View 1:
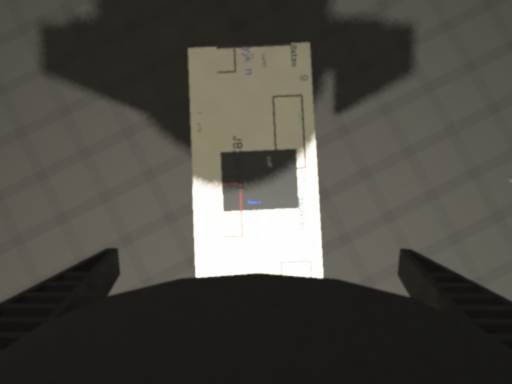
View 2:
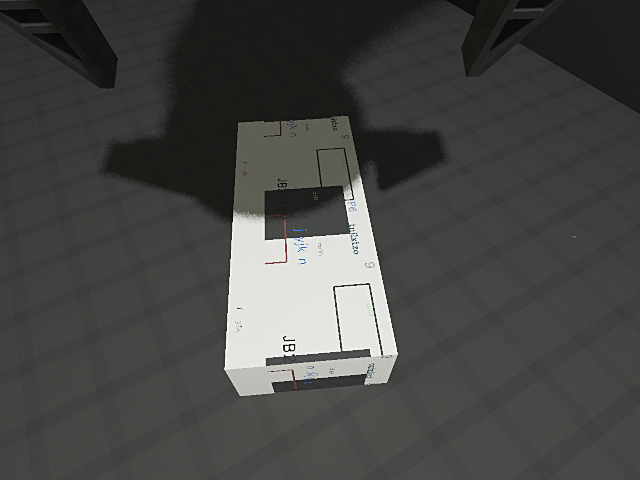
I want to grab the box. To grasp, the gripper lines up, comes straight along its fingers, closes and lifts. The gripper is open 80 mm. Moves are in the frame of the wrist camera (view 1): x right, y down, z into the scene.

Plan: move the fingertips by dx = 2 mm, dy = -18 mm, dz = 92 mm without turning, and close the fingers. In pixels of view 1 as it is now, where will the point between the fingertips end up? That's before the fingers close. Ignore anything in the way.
(260, 196)

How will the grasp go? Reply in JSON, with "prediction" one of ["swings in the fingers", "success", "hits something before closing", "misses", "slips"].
{"prediction": "success"}

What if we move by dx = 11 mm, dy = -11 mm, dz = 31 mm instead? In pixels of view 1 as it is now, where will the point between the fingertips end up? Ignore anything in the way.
(289, 215)

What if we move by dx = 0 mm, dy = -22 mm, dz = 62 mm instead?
(257, 187)

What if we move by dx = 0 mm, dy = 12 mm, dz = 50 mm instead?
(257, 273)

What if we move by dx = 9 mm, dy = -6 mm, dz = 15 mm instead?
(286, 234)

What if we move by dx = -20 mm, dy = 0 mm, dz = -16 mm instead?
(180, 271)

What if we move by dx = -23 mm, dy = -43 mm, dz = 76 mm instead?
(207, 142)

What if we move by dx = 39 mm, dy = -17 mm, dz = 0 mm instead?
(396, 201)
